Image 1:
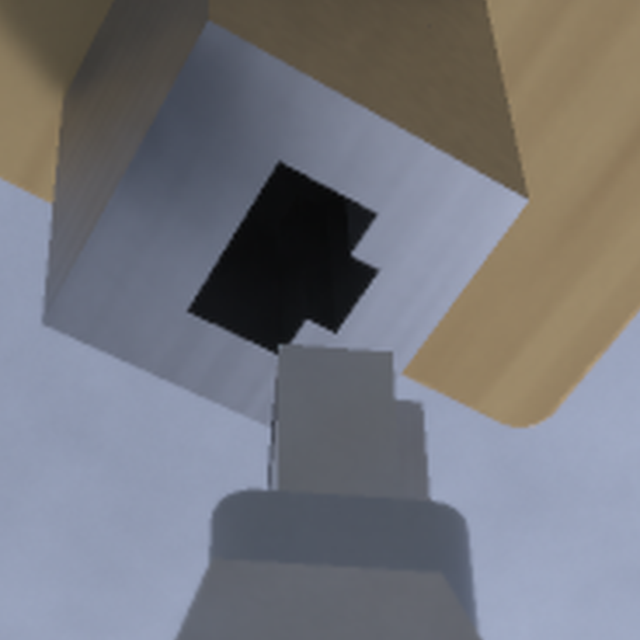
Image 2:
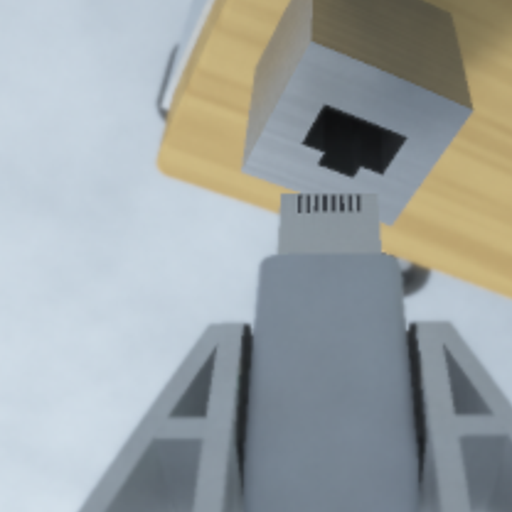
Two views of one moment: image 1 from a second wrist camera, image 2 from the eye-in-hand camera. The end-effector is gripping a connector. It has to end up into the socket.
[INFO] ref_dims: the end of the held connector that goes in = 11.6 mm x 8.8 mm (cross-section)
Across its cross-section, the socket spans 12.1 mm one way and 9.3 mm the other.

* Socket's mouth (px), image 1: [280, 263]
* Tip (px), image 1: [327, 426]
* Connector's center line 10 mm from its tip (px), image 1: [329, 536]
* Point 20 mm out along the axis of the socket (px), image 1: [291, 467]
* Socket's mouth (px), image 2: [354, 140]
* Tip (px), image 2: [329, 213]
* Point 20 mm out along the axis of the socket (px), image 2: [357, 240]
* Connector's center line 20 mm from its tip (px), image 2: [329, 328]
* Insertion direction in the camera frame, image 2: [-0.03, -0.79, 0.61]
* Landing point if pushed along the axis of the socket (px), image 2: [329, 156]
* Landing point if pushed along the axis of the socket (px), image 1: [318, 310]
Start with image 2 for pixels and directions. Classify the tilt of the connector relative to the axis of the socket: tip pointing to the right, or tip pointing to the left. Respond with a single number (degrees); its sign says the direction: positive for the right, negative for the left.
0
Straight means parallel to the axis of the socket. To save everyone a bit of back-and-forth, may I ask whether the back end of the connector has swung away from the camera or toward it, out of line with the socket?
Toward
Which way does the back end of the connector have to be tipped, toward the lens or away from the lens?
Away from the lens
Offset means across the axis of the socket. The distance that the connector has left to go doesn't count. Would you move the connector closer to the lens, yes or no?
Yes
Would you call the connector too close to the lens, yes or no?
No
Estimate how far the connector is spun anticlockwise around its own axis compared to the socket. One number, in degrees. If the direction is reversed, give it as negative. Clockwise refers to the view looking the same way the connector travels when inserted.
26
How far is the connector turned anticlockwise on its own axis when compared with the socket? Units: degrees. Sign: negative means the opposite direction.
26
